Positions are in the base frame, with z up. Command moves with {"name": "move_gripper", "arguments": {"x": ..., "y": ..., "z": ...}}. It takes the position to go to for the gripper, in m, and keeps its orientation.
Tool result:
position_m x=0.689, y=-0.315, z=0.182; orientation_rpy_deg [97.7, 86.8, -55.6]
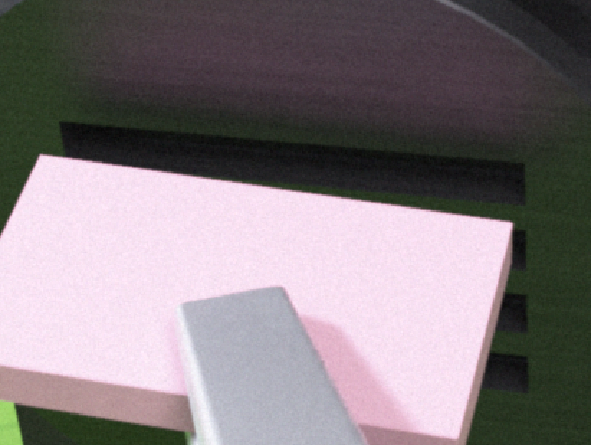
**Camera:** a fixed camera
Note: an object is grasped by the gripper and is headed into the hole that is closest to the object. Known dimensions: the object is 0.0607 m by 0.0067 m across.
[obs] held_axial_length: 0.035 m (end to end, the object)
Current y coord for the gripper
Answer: -0.315
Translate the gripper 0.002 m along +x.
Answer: {"name": "move_gripper", "arguments": {"x": 0.691, "y": -0.315, "z": 0.182}}
